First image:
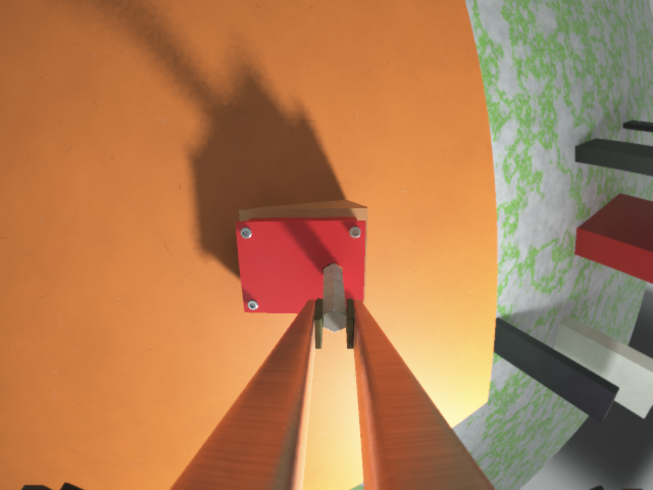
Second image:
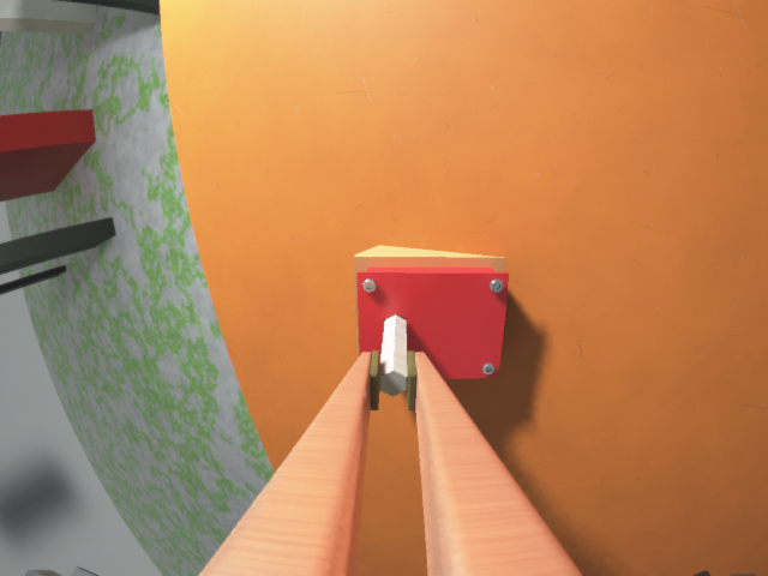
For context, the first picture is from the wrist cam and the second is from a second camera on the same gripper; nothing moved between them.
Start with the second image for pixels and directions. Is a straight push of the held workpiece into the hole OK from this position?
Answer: Yes. It's lined up and straight, so guide it straight in.
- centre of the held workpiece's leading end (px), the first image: (332, 273)
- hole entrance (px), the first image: (333, 273)
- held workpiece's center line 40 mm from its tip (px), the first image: (334, 310)
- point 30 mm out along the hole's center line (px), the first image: (333, 298)
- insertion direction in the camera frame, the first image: [0.01, -0.30, 0.95]
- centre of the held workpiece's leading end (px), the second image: (395, 325)
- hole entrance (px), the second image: (395, 325)
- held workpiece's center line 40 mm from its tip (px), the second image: (393, 369)
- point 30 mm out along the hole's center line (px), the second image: (394, 356)
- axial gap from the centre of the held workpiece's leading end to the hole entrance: 0.2 mm
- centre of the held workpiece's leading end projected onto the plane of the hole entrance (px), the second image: (395, 325)
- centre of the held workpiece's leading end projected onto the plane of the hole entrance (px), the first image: (332, 272)
